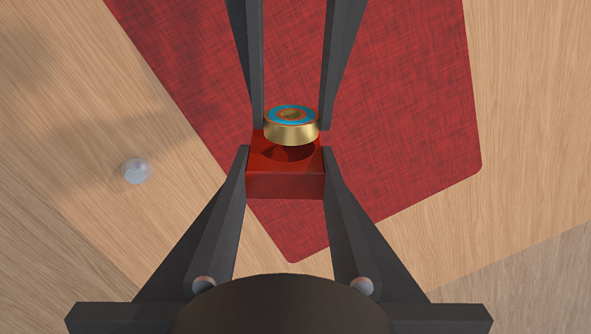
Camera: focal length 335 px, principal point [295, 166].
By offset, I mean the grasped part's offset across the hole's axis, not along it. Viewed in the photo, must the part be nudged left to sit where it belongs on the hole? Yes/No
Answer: Yes
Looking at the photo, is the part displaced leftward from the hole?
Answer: No
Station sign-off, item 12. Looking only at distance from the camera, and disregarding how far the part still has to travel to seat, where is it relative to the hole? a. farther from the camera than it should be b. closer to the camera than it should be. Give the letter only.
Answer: a
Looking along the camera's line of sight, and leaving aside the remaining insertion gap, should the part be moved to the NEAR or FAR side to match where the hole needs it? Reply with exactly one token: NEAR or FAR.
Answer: NEAR
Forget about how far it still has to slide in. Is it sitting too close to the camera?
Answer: No
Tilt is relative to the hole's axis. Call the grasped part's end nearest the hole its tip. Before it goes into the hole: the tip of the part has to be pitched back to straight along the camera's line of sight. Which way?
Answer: Away from the lens
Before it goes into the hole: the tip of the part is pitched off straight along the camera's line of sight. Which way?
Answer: Toward the lens
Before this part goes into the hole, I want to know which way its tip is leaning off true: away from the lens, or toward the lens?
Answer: Toward the lens
